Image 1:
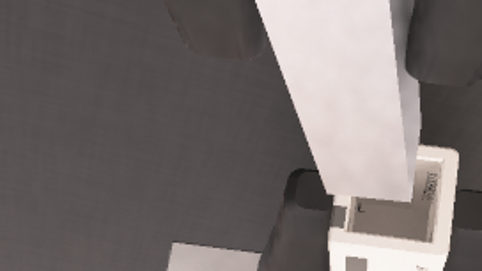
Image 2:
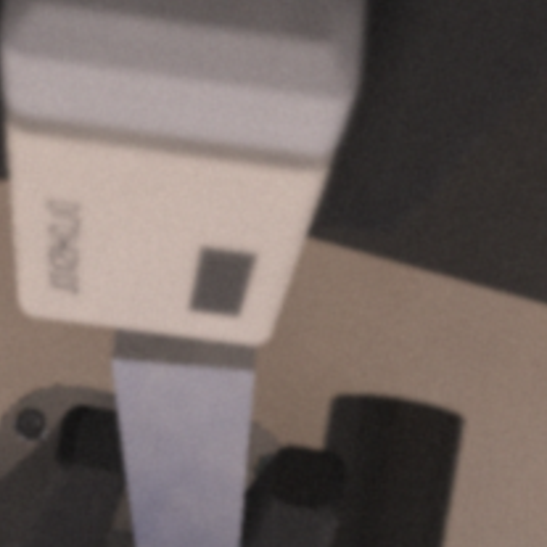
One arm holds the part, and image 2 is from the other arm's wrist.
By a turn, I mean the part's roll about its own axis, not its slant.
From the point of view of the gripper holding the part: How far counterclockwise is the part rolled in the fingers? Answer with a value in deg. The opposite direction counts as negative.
-2
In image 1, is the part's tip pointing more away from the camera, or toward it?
away
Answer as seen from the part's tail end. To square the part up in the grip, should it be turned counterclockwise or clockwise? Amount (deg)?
2° counterclockwise
